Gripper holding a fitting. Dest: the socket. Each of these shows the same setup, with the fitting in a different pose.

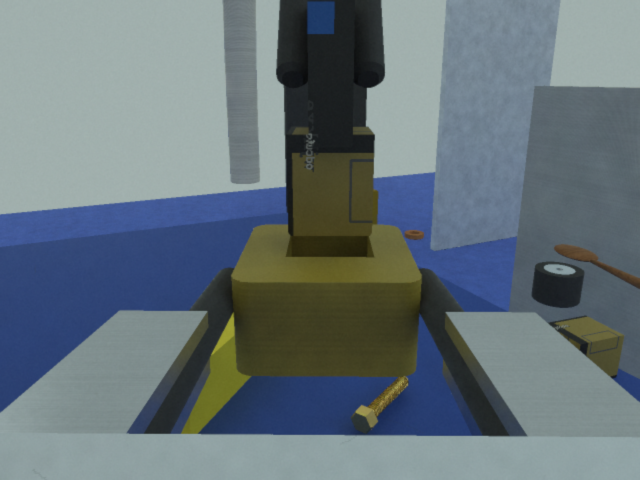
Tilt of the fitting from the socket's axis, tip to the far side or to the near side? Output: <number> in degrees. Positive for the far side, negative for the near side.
0.0
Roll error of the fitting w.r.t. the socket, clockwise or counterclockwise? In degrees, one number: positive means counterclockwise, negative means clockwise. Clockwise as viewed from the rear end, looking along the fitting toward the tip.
0.0
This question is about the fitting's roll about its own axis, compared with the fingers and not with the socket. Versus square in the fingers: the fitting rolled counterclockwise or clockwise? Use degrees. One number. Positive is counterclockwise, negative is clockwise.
0.0
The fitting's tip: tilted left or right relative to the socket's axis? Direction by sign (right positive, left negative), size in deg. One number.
0.0
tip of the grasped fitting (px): [329, 225]
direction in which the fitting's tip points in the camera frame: [0.00, 0.95, 0.30]
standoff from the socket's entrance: 6 mm

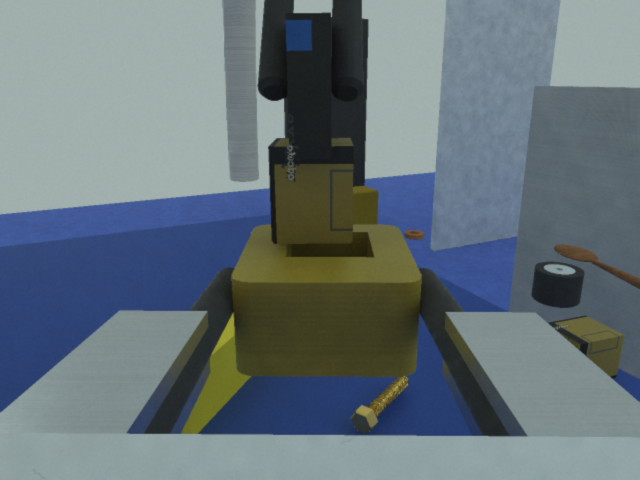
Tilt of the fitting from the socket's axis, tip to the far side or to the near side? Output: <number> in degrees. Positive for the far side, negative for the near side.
-0.6
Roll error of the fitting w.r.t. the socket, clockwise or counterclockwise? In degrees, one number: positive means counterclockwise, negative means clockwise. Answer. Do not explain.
-0.4
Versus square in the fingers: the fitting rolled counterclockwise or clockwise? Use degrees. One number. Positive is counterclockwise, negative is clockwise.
0.0
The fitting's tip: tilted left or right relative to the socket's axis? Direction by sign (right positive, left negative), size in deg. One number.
0.5
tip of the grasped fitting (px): [313, 233]
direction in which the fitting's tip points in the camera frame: [0.01, 0.96, 0.29]
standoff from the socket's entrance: 2 mm

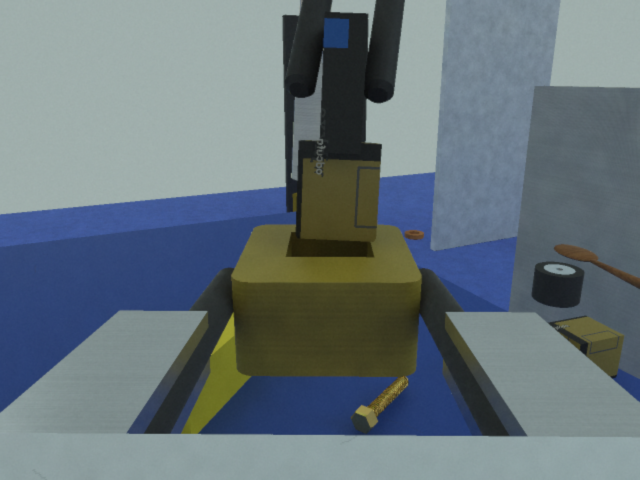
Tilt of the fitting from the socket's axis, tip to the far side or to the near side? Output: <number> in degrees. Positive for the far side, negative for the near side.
-6.1
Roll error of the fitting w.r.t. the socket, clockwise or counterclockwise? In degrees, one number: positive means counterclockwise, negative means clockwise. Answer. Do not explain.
-0.7
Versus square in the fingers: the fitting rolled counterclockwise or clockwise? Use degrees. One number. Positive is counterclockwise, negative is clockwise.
7.6
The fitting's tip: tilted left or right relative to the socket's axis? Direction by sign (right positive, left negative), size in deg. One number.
-2.3
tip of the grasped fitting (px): [335, 233]
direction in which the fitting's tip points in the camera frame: [-0.04, 0.98, 0.19]
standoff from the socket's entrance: 2 mm

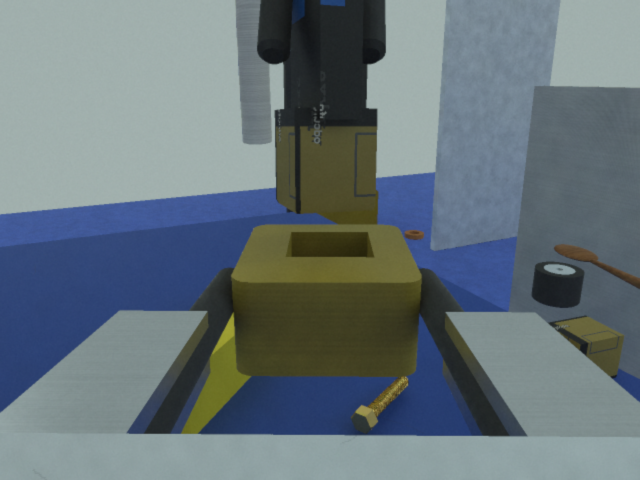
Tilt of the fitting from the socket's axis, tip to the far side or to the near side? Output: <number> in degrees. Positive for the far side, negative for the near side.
-5.1
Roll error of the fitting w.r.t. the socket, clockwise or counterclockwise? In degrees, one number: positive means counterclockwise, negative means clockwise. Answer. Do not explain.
18.2
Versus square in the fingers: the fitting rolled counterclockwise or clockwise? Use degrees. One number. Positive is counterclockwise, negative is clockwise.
20.0
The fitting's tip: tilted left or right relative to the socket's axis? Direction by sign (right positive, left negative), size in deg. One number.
-0.1
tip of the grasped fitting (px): [323, 206]
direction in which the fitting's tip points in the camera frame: [0.00, 0.98, 0.21]
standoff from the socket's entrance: 12 mm
